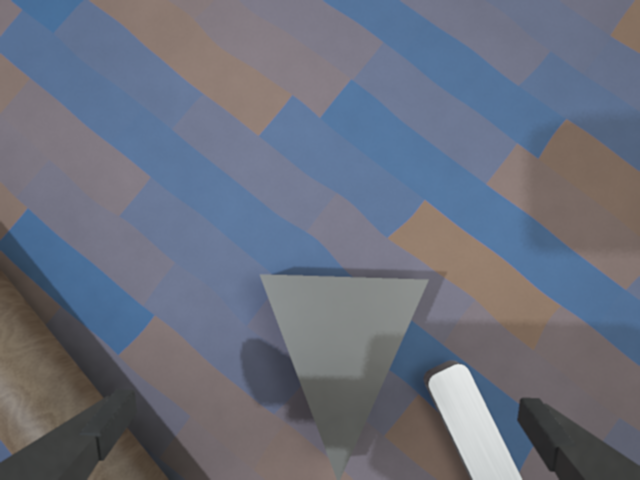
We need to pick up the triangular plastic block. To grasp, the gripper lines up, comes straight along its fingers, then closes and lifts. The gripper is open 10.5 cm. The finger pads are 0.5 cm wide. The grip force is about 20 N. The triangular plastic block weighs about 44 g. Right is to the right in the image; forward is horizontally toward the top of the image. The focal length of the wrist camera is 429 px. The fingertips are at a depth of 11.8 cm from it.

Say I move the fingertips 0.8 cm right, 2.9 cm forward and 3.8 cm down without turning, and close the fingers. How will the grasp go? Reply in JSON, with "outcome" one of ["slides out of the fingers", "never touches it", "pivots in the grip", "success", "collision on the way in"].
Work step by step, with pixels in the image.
Open fingertips: [207, 293] and [491, 297]
Their height above the table: 1.8 cm
Way in: clear.
The fingers overlap it by 0.6 cm from their tips.
Width at the pads: 5.7 cm
Once gripped, the pads press on it about 25° from head-on.
Weight: about 44 g
Center of mass: [341, 339]
The pads can hold that.
Answer: {"outcome": "success"}

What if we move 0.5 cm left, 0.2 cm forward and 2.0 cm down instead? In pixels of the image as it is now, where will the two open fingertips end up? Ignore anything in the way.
[149, 377] and [474, 383]

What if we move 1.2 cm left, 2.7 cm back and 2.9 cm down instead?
[136, 460] and [447, 468]

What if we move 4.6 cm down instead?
[190, 368] and [465, 373]
